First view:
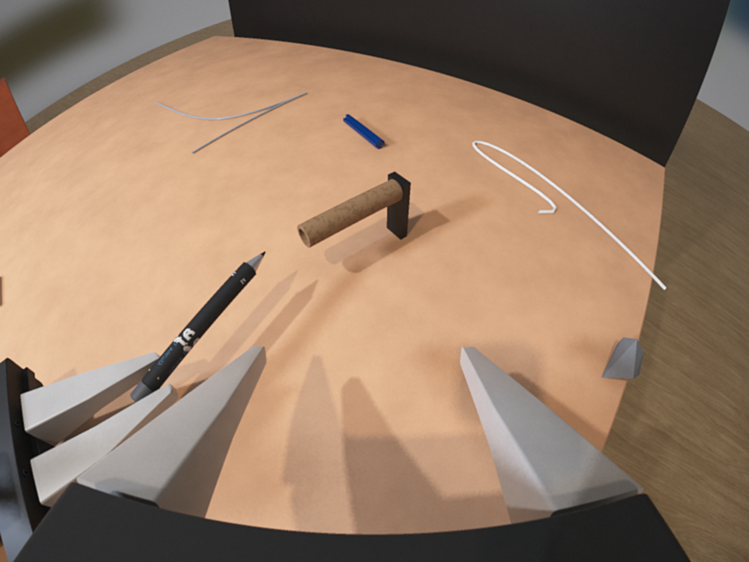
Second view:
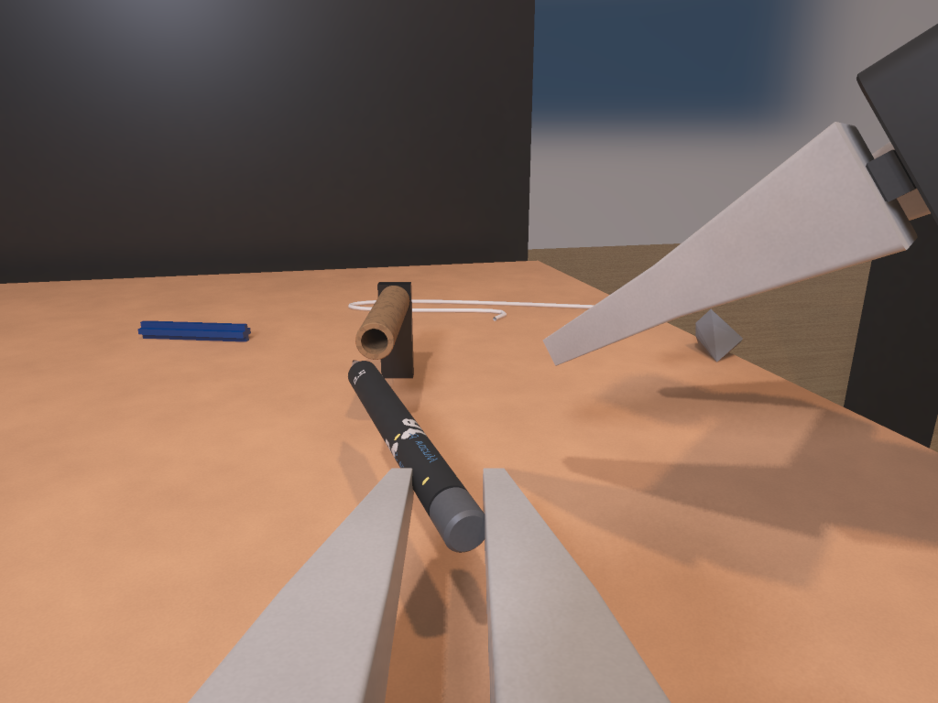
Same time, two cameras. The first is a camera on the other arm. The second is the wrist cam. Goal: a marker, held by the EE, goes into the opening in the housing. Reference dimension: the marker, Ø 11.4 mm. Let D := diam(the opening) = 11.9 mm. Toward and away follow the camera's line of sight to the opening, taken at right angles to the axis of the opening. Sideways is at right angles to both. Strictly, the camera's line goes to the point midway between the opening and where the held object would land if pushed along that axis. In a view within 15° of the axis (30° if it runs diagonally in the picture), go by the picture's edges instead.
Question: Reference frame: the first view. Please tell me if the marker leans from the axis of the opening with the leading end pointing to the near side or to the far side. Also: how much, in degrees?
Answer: 14° to the far side
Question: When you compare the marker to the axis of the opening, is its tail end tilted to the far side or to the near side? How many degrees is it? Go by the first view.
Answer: 14° to the near side
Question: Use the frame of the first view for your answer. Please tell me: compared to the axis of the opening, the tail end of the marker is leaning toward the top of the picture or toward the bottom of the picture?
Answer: down
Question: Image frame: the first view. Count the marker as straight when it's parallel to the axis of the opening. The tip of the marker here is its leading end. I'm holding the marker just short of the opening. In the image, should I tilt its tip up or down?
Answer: Down
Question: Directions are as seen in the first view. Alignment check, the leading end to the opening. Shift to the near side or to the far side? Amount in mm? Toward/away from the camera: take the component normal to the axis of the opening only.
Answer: 3.2 mm to the near side
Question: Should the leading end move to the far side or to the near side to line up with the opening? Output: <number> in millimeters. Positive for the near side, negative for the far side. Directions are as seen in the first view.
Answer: 3.2
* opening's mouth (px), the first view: (303, 236)
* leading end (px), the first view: (265, 251)
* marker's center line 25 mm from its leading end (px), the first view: (240, 278)
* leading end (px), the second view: (353, 361)
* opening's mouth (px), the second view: (374, 341)
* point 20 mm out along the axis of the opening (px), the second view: (367, 355)
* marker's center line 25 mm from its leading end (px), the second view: (368, 383)
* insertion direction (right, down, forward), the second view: [0.00, -0.30, 0.95]
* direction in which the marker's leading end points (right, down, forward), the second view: [-0.37, -0.31, 0.87]
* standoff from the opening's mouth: 26.7 mm
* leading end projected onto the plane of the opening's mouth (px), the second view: (364, 341)
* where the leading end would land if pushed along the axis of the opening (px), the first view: (300, 233)
